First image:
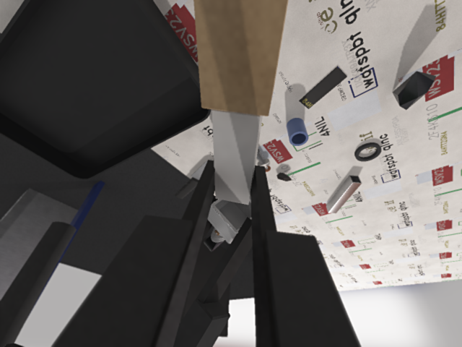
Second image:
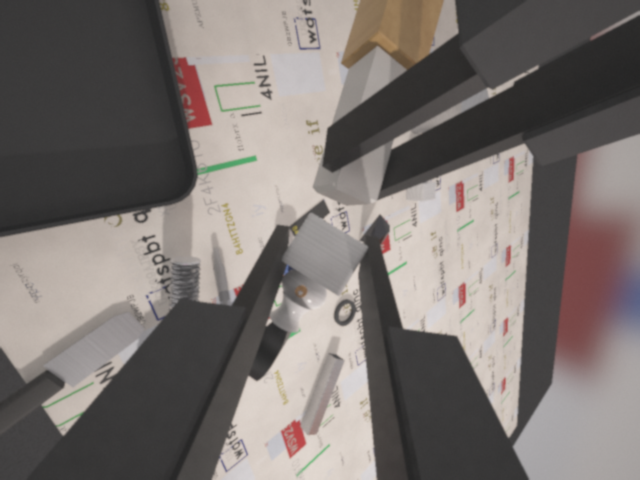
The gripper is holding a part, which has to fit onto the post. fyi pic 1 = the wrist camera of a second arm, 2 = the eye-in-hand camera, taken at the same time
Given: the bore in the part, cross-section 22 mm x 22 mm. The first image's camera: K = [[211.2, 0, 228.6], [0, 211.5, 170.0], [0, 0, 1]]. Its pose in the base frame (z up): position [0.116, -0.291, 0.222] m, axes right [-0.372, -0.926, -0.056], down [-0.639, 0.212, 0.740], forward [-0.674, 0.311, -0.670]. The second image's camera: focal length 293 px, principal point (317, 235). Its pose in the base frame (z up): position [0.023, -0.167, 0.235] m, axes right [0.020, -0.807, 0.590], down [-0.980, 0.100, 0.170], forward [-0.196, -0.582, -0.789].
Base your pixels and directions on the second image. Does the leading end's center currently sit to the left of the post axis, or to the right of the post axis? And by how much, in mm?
Right, 2.6 mm
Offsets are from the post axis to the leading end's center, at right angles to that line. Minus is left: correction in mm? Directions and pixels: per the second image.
-2.6 mm
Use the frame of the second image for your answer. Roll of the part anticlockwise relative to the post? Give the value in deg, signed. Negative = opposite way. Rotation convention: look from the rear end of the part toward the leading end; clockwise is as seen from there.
32
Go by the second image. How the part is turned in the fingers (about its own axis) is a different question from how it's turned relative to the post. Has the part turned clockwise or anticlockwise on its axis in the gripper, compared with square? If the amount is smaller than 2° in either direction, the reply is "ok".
ok
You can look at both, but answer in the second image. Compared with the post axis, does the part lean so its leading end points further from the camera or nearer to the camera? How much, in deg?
Further, 1°
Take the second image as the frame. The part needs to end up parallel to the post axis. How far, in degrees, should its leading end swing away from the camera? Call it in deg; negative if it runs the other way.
-1
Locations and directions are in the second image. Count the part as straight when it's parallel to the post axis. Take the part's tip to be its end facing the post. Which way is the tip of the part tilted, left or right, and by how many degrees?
Right, 15 degrees
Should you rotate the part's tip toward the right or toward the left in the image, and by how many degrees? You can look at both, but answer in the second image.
Toward the left, 15°
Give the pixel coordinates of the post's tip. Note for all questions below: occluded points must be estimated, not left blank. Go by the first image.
(235, 191)
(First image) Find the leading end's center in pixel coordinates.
(236, 208)
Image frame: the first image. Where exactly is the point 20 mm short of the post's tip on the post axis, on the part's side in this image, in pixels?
(233, 209)
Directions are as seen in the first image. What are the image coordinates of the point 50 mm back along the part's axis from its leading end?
(222, 233)
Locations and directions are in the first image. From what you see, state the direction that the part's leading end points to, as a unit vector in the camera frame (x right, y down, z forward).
[0.22, -0.58, -0.78]
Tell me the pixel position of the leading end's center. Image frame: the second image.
(337, 234)
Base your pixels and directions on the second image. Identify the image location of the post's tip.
(342, 198)
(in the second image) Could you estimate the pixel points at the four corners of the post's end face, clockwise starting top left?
(316, 192), (337, 189), (368, 204), (346, 205)
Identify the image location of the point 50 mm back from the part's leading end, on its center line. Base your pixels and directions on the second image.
(273, 339)
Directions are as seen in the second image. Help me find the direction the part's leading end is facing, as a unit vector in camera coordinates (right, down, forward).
[0.53, -0.84, 0.11]
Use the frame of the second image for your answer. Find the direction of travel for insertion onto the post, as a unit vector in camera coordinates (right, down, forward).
[0.29, -0.95, 0.10]
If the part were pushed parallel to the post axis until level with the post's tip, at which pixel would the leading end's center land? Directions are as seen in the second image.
(347, 200)
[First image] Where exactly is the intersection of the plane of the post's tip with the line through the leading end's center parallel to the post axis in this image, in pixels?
(237, 193)
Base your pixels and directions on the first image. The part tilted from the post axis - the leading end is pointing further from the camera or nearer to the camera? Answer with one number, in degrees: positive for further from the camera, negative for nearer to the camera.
-9
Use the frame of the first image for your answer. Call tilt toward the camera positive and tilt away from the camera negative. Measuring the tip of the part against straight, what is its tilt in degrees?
+9°
